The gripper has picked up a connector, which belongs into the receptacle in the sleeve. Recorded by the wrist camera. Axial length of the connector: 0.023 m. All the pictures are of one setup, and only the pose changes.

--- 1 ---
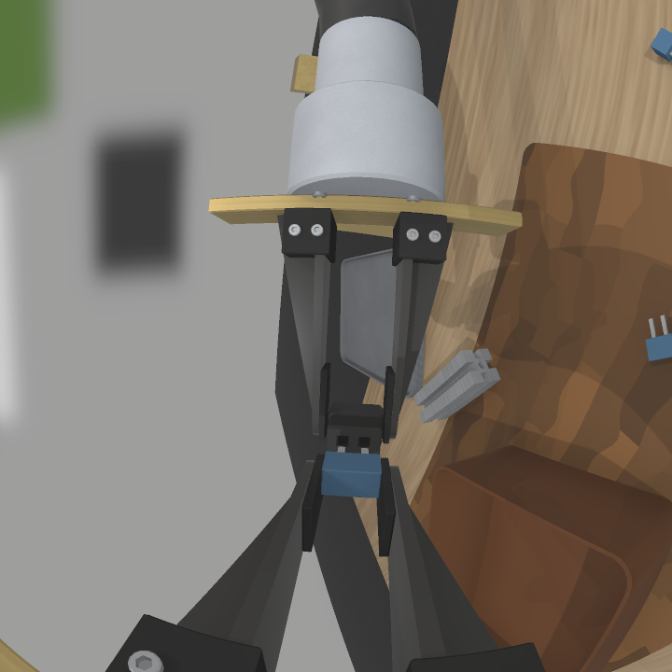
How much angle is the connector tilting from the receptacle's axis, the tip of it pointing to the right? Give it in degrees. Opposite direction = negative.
0

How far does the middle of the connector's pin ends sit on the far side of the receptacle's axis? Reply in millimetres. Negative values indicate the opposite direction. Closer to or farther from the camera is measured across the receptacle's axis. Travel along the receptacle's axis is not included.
0.0

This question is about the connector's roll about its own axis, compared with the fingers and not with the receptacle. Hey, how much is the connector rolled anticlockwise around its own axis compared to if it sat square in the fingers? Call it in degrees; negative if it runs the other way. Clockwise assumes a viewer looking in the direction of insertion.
0

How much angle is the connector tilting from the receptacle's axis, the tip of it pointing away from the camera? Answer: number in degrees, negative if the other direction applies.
0

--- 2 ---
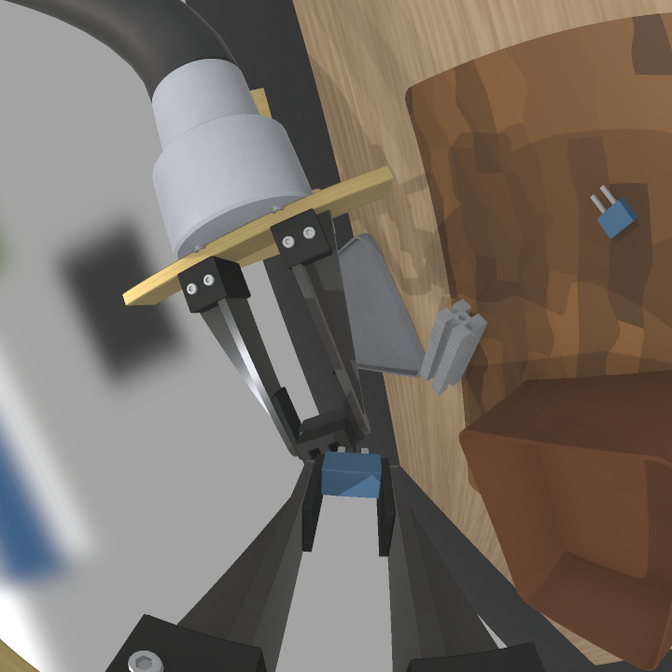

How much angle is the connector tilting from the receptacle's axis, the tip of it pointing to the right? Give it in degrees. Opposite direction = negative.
0

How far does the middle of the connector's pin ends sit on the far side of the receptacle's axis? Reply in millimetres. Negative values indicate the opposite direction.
-5.4

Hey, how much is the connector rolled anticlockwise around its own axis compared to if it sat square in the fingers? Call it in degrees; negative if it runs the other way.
0

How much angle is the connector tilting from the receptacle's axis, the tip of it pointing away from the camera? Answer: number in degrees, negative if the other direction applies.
0

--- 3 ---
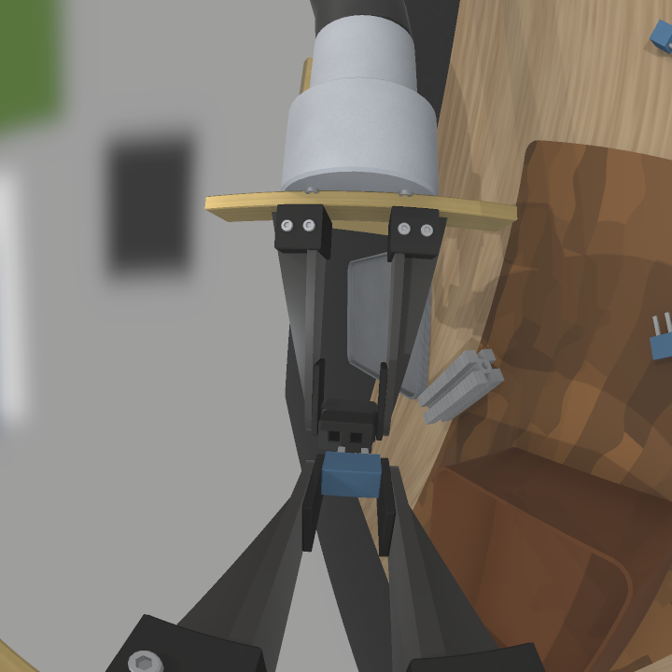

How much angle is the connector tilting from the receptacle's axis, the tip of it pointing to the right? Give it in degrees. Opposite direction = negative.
-2

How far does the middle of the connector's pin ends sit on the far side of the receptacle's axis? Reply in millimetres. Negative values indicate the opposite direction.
1.5

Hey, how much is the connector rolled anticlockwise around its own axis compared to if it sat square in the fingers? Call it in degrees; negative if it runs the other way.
0

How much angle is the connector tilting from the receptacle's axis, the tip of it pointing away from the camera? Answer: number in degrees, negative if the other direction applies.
0

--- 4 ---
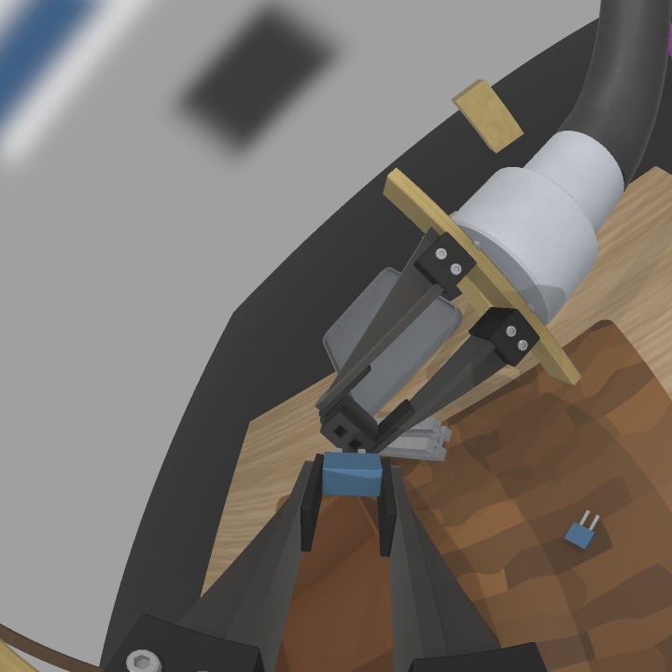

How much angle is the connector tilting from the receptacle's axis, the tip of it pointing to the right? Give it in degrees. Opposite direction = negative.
-3

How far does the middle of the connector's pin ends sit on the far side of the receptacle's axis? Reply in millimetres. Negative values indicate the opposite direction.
-1.9

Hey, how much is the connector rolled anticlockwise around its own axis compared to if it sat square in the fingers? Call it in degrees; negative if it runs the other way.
0

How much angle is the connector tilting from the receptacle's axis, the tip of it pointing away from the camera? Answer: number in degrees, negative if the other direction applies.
3

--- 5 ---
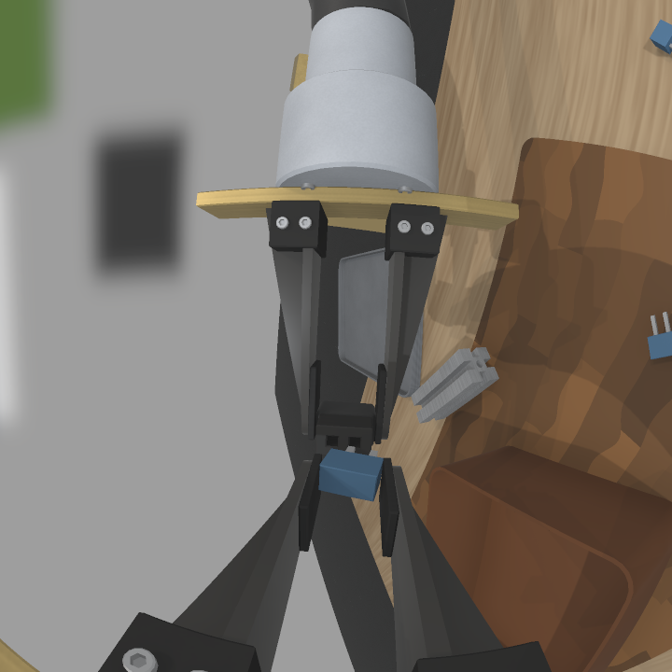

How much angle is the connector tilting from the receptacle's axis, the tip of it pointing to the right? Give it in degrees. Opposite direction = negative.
12

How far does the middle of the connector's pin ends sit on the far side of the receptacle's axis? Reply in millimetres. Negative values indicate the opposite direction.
1.7

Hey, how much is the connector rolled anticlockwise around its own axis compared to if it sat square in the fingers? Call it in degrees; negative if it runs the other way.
-2

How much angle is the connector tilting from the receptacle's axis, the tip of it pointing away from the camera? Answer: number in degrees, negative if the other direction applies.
0

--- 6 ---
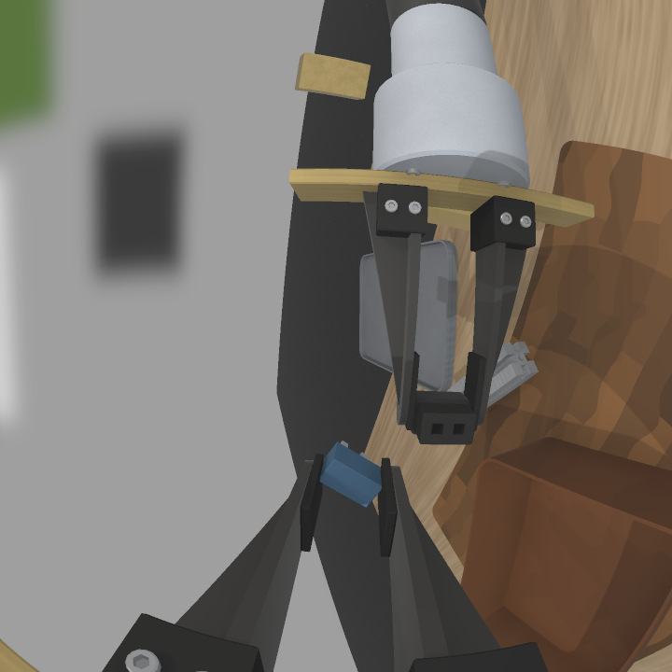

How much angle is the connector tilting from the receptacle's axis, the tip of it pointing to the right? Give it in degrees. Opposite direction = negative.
0

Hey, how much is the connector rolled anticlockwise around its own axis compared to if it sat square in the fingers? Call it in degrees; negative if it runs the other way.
-30

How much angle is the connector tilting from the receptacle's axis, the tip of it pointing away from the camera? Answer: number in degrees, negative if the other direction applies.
0

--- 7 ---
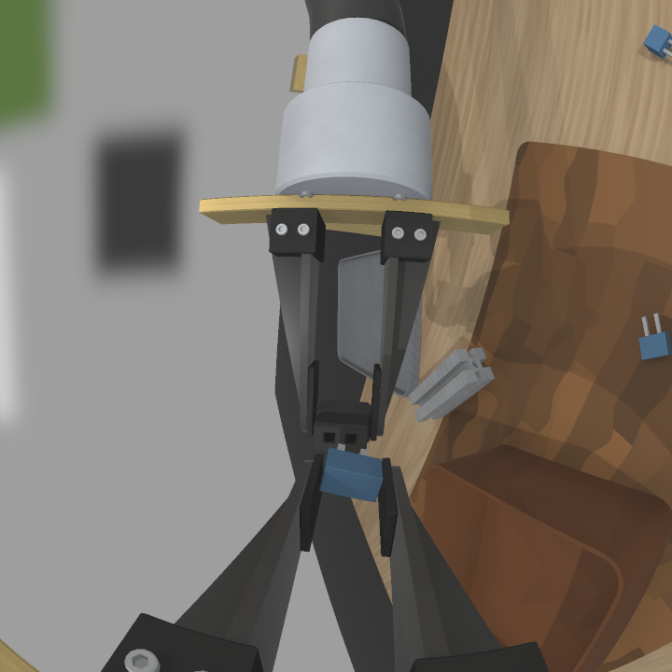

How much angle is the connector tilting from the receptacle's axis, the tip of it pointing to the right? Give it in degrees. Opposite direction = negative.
-1

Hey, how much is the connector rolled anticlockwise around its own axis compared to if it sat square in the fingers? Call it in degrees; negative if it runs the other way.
-11

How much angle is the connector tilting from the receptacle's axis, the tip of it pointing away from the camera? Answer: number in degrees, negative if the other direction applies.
-2

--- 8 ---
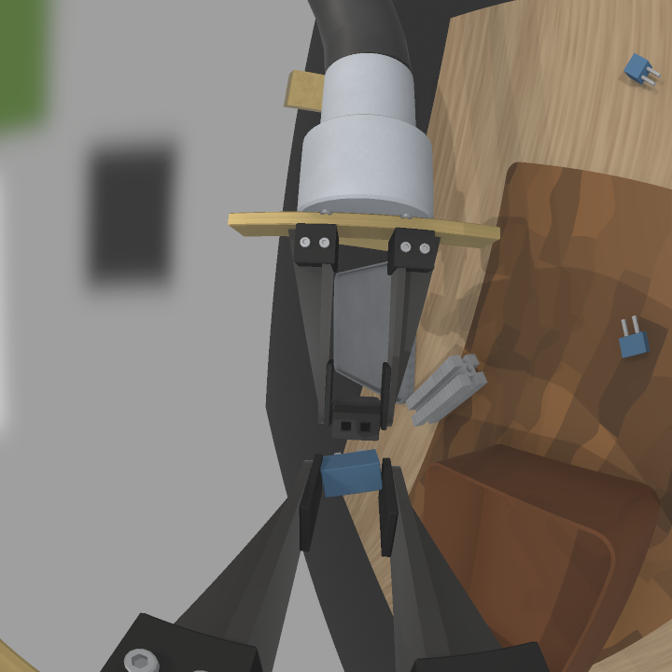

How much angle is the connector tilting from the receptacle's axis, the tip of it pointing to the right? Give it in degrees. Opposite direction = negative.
-3

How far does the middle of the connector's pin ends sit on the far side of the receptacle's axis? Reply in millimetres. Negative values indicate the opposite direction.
1.5

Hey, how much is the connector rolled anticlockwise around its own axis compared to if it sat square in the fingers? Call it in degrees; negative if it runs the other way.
11

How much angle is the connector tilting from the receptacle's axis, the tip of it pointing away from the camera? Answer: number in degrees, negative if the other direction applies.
4
